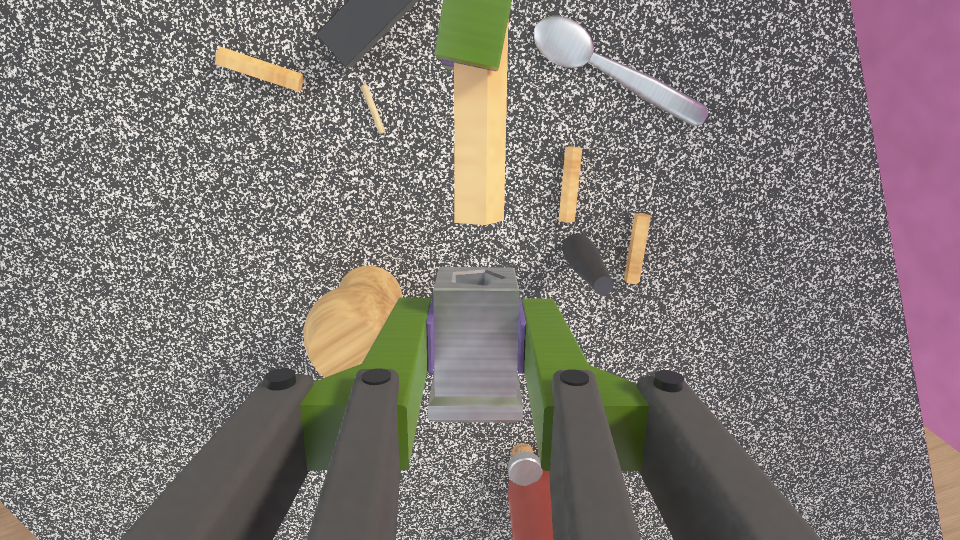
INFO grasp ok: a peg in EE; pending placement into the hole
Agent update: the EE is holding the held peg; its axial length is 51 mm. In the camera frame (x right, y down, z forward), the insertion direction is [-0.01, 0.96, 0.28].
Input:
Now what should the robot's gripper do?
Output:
It's lined up and straight, so push it straight in.
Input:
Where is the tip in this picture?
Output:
(477, 220)
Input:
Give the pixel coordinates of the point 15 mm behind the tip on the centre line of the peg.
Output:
(477, 151)
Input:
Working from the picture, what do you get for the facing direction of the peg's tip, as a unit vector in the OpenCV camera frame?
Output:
[-0.01, 0.96, 0.28]
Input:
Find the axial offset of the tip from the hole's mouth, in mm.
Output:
13.3 mm
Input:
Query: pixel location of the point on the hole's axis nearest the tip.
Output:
(477, 220)
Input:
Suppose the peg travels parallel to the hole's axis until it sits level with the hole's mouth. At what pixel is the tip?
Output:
(476, 277)
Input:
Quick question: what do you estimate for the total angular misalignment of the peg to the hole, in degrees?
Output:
0°
